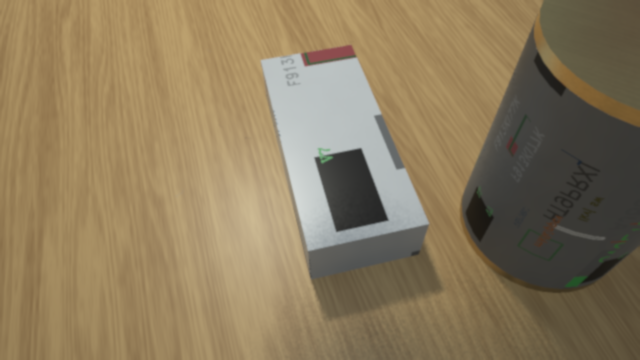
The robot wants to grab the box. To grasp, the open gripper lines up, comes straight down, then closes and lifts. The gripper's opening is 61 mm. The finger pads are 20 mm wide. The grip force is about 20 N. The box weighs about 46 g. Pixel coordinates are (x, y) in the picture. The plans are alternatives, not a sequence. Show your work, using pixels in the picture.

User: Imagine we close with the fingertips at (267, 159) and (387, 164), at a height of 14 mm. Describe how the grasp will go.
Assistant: Way in: a finger hits the box at (391, 161).
Answer: A finger hits the box on the way in.

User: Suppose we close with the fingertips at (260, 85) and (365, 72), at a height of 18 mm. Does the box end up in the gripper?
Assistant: Way in: clear.
The fingers overlap it by 11 mm from their tips.
Width at the pads: 53 mm
Once gripped, the pads press on it head-on.
Weight: about 46 g
Center of mass: (333, 149), 53 mm horizontally from the middle of where it's gripped
The pads can hold that.
Answer: Yes.
